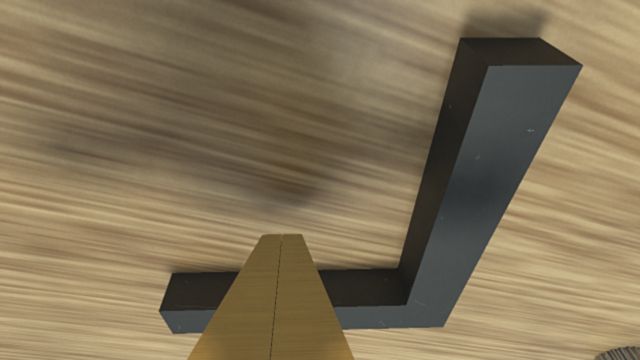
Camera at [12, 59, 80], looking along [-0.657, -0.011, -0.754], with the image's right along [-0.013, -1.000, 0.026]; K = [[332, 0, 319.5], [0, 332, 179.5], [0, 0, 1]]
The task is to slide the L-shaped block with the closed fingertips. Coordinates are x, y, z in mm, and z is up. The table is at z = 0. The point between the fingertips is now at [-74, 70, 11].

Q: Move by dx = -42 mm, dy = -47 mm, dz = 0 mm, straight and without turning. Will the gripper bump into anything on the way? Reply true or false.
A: true

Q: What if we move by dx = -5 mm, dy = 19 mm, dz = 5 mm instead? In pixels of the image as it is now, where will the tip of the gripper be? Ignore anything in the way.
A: [223, 261]
